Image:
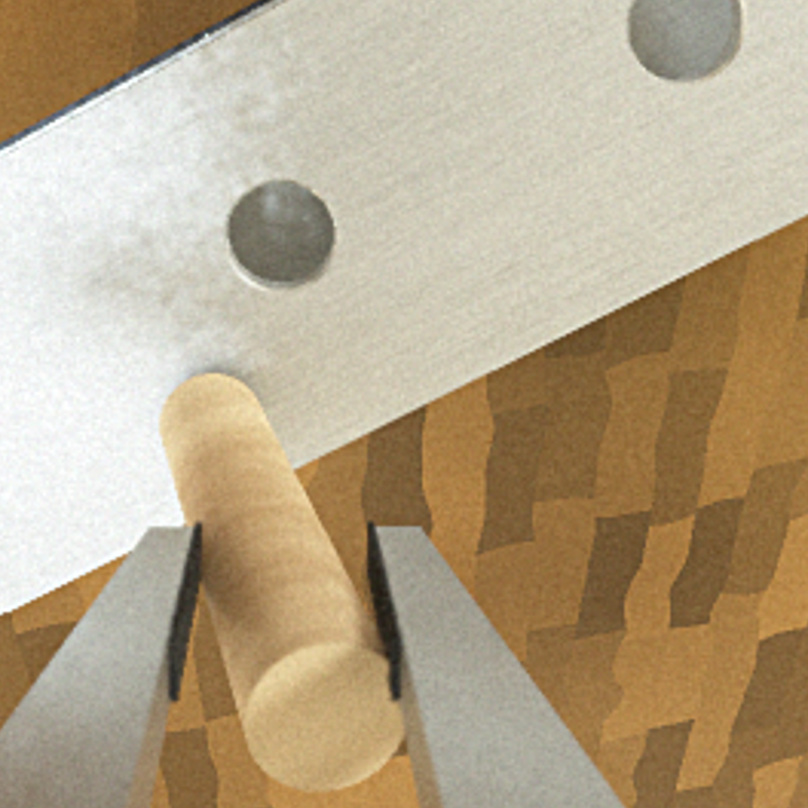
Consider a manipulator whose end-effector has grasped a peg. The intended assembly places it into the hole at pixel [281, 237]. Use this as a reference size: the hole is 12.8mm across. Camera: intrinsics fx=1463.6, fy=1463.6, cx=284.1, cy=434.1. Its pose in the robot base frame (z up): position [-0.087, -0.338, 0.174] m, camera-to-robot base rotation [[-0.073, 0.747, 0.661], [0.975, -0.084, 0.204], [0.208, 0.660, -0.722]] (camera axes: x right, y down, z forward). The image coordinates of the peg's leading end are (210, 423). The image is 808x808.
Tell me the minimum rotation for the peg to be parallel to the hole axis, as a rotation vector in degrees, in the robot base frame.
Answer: [9, 0, 4]
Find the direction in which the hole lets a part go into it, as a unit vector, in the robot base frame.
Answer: [0.39, 0.22, -0.90]
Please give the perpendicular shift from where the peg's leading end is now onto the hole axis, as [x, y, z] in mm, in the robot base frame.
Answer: [-21.0, 8.6, -6.9]
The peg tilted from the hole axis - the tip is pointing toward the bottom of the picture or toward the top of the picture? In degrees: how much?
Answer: 0°
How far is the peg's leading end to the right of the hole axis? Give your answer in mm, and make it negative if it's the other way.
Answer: -8.5
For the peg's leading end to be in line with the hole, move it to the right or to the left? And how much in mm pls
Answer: Right, 8.5 mm
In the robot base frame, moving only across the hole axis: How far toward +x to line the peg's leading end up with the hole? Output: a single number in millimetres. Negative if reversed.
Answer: -21.0
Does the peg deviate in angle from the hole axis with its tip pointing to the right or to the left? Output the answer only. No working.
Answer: Left
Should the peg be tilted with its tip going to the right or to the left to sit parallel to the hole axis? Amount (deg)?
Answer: Right, 10°
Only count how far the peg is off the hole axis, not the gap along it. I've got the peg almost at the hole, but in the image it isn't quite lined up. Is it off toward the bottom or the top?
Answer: bottom
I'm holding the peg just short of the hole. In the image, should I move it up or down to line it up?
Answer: up
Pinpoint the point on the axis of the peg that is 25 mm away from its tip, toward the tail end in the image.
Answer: (240, 497)
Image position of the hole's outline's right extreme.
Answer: (335, 237)
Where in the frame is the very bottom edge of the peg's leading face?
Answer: (211, 472)
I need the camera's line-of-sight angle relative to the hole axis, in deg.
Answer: 11°
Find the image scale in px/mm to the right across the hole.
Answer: 8.5
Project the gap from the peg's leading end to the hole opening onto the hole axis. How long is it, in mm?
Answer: Unclear when looking along the axis: about 0 to 15 mm. A look from the side would help.
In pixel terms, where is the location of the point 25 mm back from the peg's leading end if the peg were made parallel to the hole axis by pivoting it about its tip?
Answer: (199, 499)
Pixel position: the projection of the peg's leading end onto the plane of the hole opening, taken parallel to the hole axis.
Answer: (211, 417)
